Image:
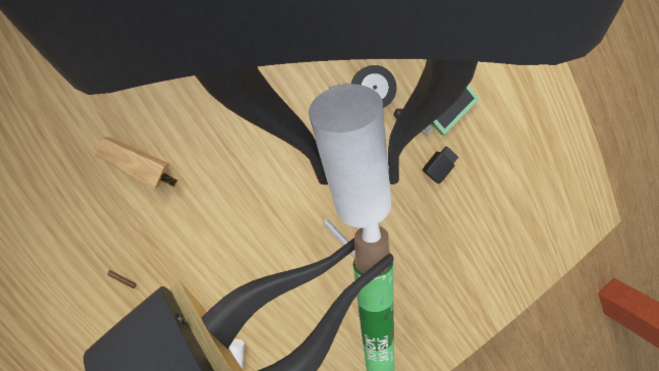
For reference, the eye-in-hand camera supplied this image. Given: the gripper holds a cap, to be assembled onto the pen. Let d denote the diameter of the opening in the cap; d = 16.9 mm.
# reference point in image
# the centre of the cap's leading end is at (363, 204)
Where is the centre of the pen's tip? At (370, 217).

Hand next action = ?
Tilt the cap's tail end 4° right and 17° farther from the camera, pivoting on its leading end. Move the cap 2 mm right and 10 mm farther from the camera. Then guide it straight on.
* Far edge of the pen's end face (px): (370, 213)
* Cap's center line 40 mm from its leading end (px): (347, 117)
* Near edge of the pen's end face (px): (370, 220)
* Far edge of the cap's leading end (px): (361, 182)
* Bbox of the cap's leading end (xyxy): [335, 182, 391, 228]
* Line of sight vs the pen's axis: 51°
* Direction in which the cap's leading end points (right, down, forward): [0.03, 0.46, 0.89]
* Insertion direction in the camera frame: [0.00, 0.71, 0.71]
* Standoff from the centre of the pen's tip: 14 mm
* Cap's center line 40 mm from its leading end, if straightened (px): (356, 94)
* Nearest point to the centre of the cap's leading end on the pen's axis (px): (368, 186)
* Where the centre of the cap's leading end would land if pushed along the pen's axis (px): (365, 235)
